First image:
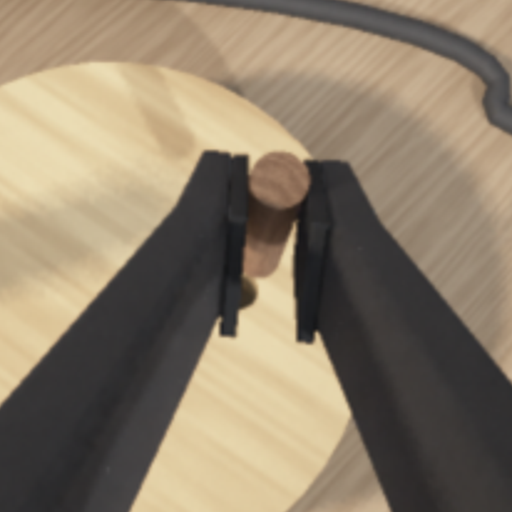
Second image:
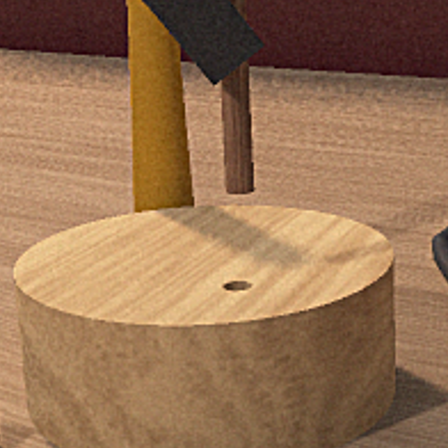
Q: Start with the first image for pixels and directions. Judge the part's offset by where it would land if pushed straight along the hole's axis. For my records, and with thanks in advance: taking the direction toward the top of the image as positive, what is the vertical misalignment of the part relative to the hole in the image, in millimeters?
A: +1.3 mm

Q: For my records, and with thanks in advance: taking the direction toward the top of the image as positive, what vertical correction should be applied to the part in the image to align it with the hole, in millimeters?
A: -1.3 mm

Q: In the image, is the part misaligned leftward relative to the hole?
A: No
